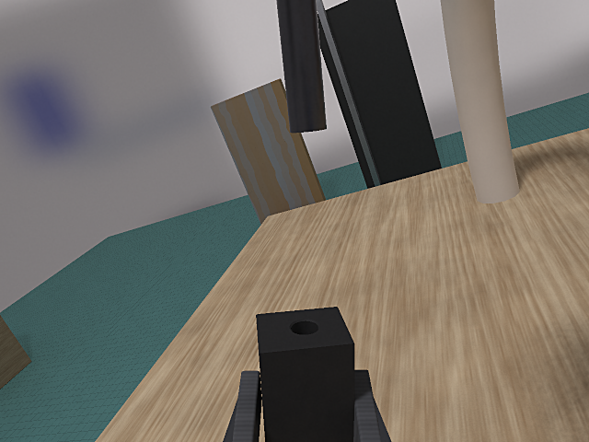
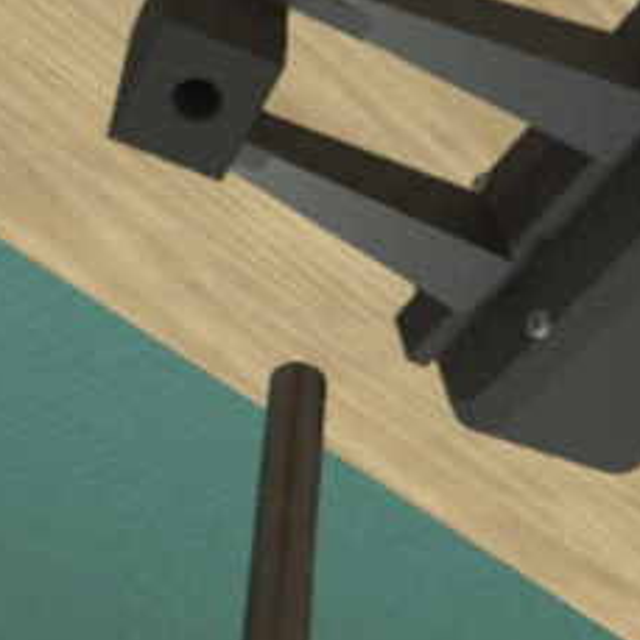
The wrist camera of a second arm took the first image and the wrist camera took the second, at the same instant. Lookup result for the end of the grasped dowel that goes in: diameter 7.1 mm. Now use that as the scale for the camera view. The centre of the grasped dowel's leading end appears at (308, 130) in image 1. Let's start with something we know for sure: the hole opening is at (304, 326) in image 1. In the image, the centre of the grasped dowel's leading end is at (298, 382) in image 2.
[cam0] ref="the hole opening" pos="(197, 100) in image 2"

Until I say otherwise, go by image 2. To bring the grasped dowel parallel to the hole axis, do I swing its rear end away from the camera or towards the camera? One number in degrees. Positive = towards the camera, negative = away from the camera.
3
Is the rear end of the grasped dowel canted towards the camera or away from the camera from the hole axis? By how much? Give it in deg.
3 degrees away
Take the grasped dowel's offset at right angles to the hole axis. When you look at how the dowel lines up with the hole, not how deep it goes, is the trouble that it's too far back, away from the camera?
Yes
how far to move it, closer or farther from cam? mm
closer, 6.3 mm
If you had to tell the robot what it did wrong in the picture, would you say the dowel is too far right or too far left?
I'd say it's too far right.
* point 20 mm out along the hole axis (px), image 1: (302, 255)
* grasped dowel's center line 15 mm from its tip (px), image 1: (300, 47)
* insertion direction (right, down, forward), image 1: [0.04, 0.96, 0.28]
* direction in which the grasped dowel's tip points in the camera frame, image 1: [0.10, 0.96, 0.27]
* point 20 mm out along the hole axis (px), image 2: (186, 177)
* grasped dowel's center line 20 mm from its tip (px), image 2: (286, 513)
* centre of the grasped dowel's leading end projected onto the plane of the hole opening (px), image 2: (302, 143)
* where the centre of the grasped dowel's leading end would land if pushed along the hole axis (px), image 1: (315, 365)
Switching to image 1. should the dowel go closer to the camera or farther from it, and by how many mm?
farther from the camera, 17.3 mm
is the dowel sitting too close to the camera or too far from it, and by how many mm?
too close to the camera, 17.3 mm
